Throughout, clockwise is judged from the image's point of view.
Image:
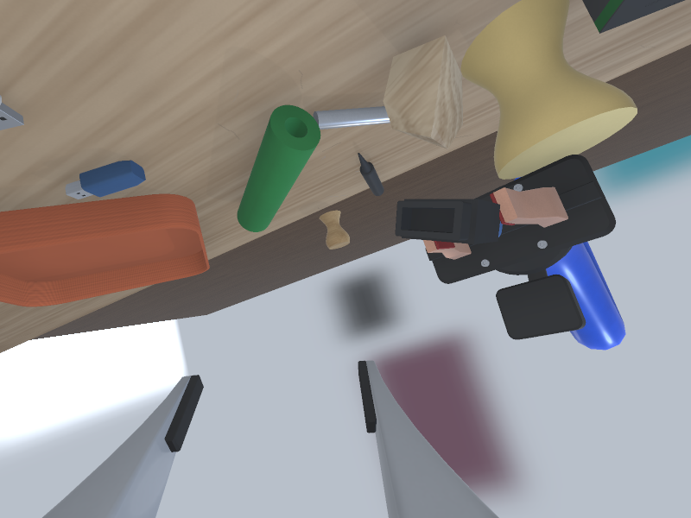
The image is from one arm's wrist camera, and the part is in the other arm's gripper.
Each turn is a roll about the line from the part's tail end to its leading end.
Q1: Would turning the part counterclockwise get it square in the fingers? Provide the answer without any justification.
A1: Yes
